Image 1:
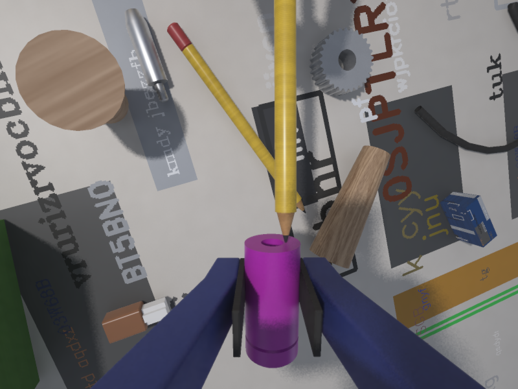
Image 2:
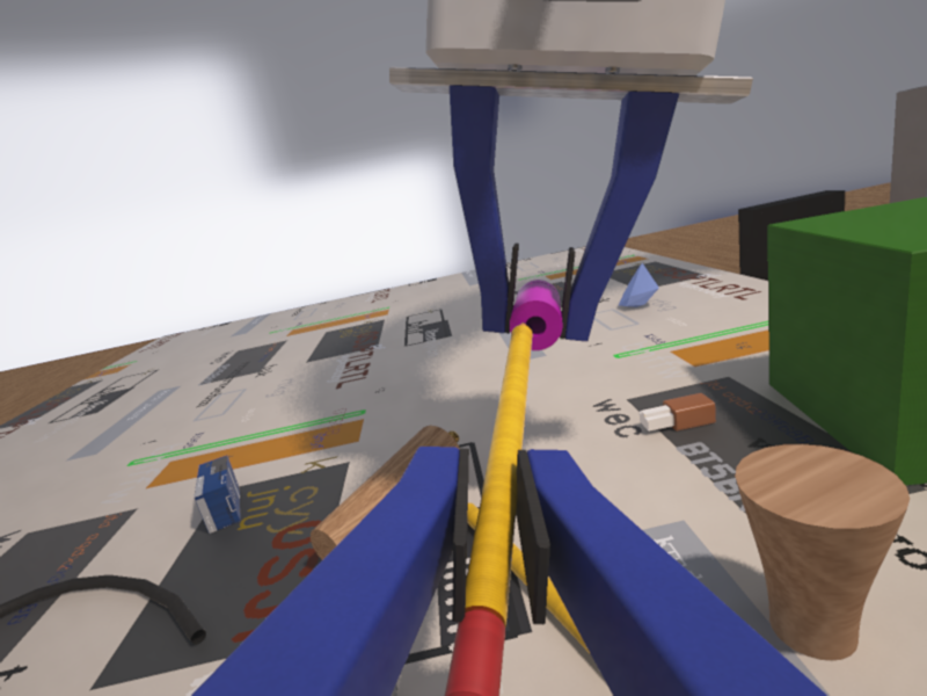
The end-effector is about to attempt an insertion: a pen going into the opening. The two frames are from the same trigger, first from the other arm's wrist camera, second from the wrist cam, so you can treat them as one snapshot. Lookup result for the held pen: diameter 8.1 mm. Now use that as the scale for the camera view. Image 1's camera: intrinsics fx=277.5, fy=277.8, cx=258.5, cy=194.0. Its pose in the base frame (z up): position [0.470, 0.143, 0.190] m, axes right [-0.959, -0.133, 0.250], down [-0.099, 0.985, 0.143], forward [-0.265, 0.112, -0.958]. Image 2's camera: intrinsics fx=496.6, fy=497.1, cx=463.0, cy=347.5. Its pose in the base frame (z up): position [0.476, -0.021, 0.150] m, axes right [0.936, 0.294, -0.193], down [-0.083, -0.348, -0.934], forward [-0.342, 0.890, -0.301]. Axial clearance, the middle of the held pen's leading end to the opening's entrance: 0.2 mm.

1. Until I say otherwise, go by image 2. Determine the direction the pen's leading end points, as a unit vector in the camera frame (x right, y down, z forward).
[0.16, -0.43, 0.89]
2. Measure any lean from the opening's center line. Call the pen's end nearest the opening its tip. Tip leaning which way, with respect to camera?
Toward the camera.
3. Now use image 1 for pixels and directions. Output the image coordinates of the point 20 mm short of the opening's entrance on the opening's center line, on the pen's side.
[272, 190]
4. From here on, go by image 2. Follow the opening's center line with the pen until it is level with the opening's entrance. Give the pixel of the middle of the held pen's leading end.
[523, 323]
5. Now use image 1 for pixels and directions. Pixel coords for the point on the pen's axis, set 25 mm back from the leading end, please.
[285, 176]
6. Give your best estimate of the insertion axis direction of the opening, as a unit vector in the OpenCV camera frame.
[0.00, 0.99, 0.17]
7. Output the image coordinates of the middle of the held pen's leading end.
[285, 242]
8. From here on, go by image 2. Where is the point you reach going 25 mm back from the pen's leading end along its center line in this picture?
[519, 349]
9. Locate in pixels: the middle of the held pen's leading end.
[523, 323]
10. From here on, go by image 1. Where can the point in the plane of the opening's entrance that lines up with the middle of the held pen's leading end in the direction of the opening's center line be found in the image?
[285, 243]
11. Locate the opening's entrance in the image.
[272, 242]
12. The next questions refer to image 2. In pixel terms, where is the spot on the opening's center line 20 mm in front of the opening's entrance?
[534, 340]
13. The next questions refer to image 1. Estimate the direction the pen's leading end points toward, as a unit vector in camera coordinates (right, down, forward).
[0.01, 1.00, 0.05]
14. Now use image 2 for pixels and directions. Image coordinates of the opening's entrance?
[535, 326]
